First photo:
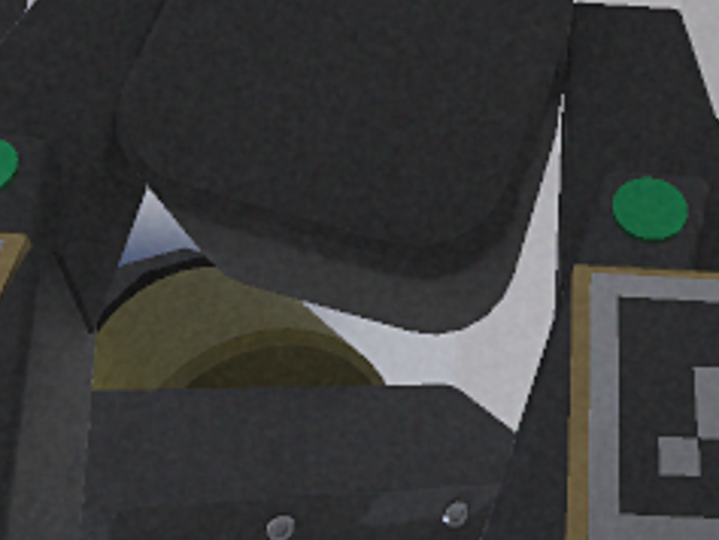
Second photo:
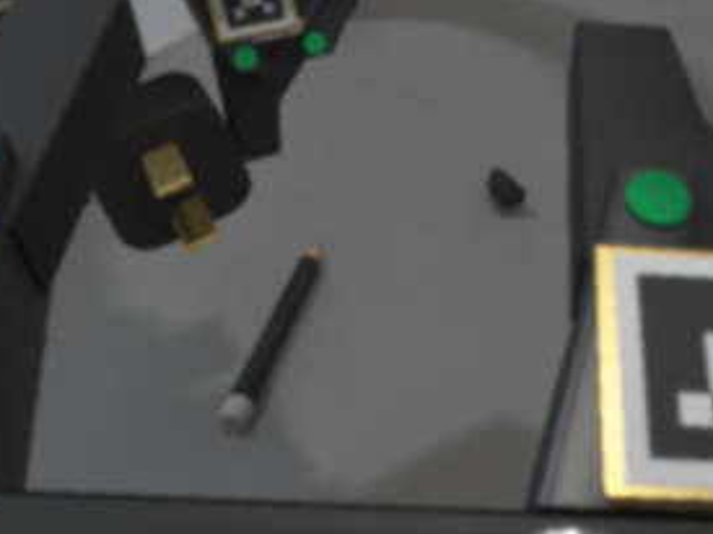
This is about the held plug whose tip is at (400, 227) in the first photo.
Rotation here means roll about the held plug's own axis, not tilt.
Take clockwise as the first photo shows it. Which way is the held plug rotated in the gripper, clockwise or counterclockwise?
Clockwise
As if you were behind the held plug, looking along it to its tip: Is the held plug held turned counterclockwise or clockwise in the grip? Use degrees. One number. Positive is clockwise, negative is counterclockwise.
13
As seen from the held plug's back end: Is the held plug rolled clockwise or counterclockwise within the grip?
Clockwise
